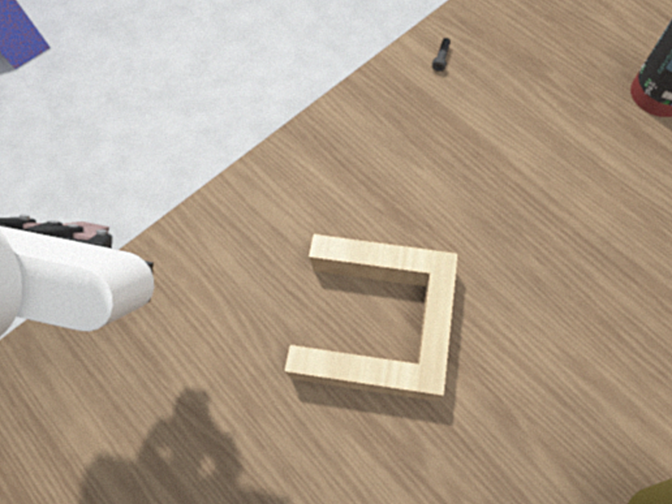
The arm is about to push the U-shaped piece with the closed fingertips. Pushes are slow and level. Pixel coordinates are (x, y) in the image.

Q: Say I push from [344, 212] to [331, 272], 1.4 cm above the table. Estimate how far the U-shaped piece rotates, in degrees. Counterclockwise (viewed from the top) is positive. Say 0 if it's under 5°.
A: 20
